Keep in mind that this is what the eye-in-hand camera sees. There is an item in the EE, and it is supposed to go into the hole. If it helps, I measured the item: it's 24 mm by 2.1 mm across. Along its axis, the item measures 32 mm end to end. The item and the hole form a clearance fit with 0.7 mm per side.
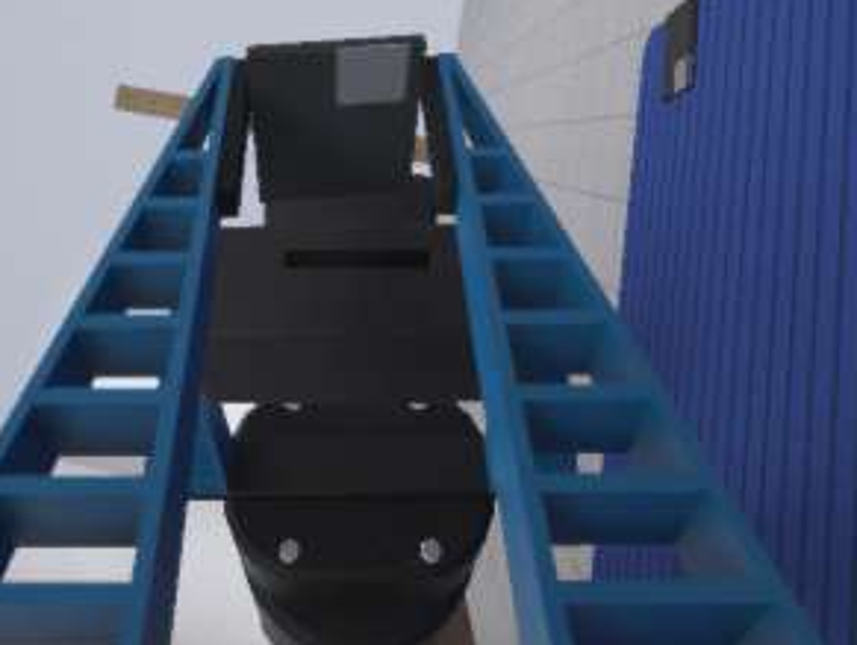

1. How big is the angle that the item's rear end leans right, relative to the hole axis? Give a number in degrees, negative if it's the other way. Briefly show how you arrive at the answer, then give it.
Leading end at (334, 192)
30 mm back along its center line: (336, 54)
If it were straight, that would be at (332, 62)
The difference has a component of 3.8 px right
At about 7.48 px/mm, that's 3.8 / 7.48 = 0.5 mm
Its rear end leans asin(0.5 / 30) = 1° that way, so its leading end points left
=> +1
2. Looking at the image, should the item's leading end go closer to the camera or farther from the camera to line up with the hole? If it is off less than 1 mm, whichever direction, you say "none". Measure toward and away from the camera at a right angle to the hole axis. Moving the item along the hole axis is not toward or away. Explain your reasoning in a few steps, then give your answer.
Leading end at (334, 192), hole at (358, 258)
Gap along the axis ≈ 15.3 mm
Pushed straight in, it lands at (335, 243)
Its miss has a component of 14.7 px farther from the camera
Scale that way ≈ 5.19 px/mm
Offset = 14.7 / 5.19 = 2.8 mm
=> Closer
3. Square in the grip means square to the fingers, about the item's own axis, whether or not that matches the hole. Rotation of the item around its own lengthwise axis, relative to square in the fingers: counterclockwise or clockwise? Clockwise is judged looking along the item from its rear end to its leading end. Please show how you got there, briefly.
Across its leading end, its midline runs from (258, 198) to (408, 186)
Square in the fingers, that would run from (259, 192) to (409, 192)
So it's rolled about 6° counterclockwise
=> Counterclockwise
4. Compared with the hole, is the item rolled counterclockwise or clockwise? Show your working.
Across its leading end, its midline runs from (258, 198) to (408, 186)
Matched to the hole, that would run from (259, 192) to (409, 192)
So it's rolled about 6° counterclockwise
=> Counterclockwise
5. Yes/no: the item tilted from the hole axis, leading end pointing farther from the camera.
No
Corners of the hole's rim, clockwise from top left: (284, 250), (432, 249), (434, 267), (283, 268)
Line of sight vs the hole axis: 30 deg
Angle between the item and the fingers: 86 deg
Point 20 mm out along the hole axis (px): (360, 190)
